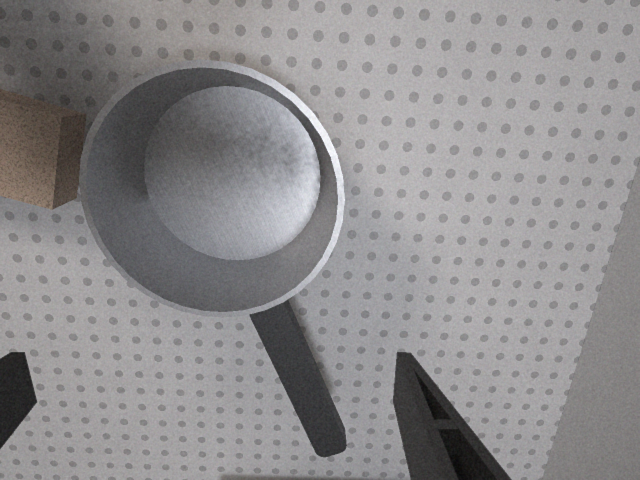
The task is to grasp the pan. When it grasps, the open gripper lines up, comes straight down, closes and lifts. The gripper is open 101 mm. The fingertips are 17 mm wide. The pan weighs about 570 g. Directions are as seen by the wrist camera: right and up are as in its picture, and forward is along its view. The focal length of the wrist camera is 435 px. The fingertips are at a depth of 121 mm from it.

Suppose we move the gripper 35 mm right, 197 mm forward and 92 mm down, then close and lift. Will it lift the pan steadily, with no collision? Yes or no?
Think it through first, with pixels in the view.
Open fingertips: (258, 418) and (396, 417)
Their height above the table: 30 mm
Way in: clear.
The fingers overlap it by 29 mm from their tips.
Width at the pads: 25 mm
Once gripped, the pads press on it about 10° from head-on.
Weight: about 570 g
Center of mass: (232, 196), 174 mm horizontally from the middle of where it's gripped
That's more twist than the pads can resist.
Answer: No
